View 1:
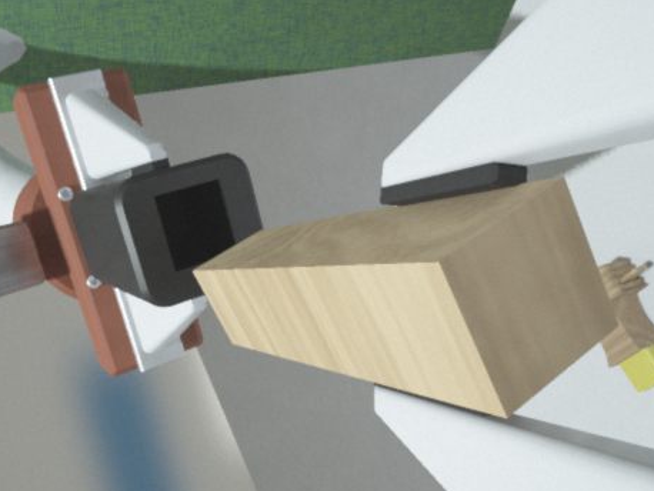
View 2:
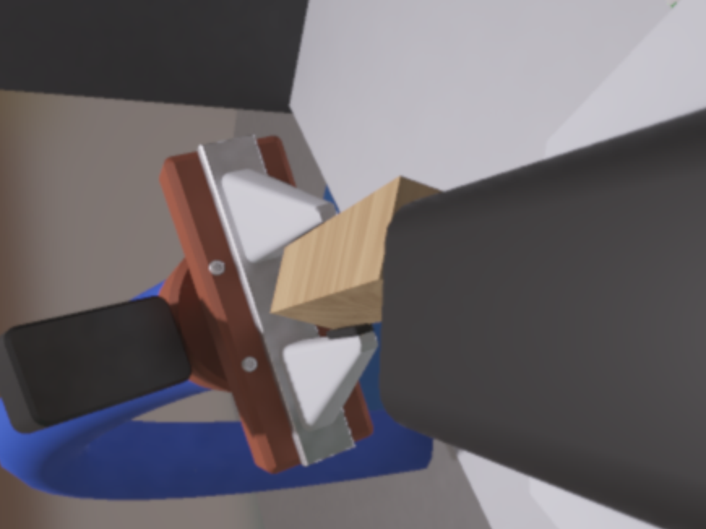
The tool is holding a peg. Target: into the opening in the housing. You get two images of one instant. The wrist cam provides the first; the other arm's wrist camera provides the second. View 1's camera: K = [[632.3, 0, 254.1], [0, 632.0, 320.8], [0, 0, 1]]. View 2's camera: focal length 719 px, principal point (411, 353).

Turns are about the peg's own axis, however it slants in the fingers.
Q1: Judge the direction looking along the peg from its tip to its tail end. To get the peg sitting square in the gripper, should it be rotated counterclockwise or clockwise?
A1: counterclockwise
